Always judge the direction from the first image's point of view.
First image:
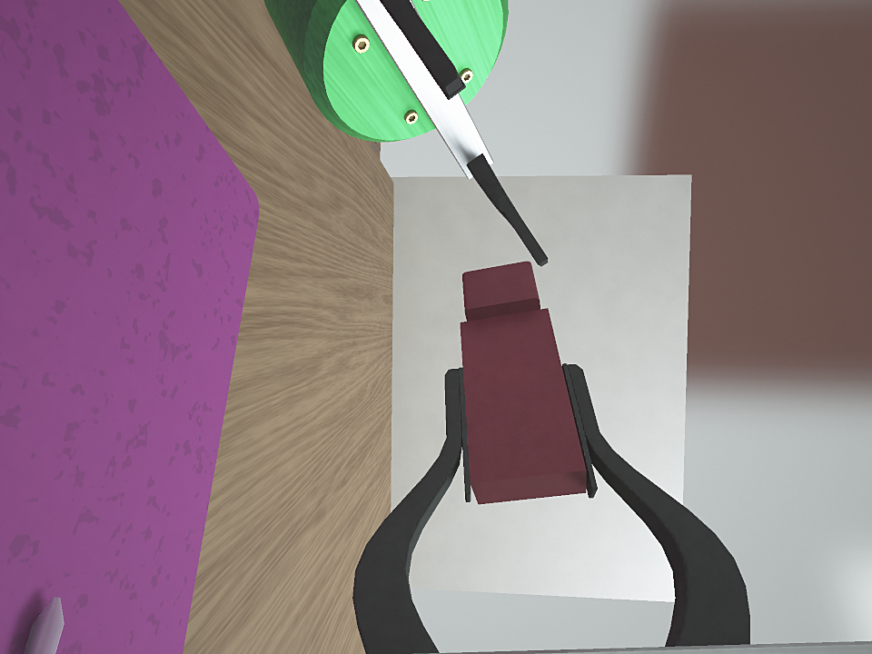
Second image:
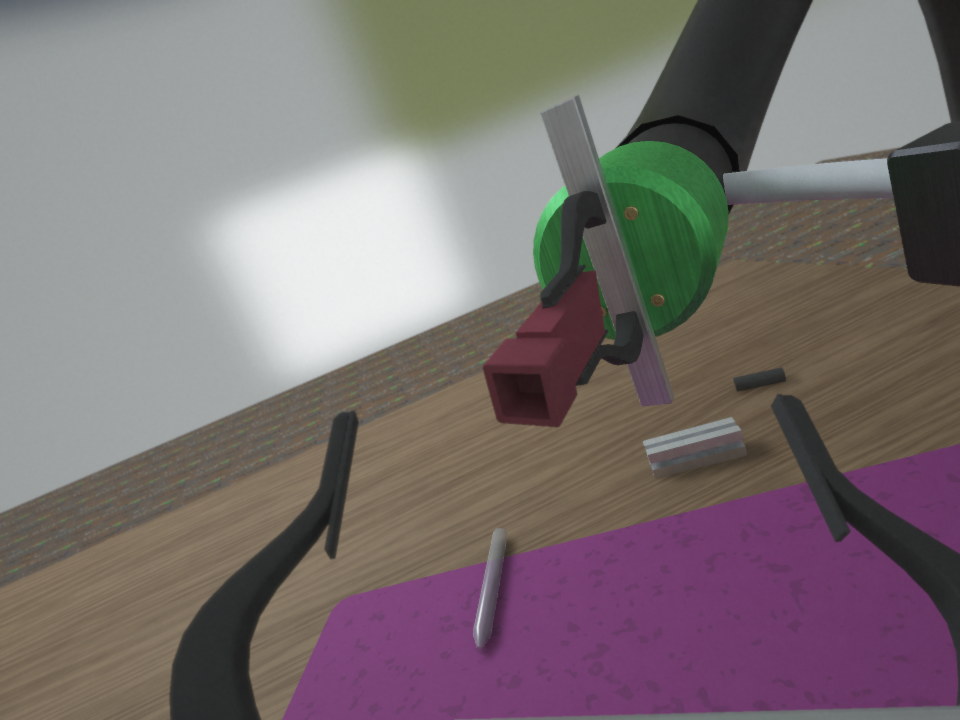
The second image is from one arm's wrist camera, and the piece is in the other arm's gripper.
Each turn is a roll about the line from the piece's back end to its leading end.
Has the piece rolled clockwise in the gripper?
No

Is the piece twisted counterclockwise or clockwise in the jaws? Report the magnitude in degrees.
10.1 degrees counterclockwise
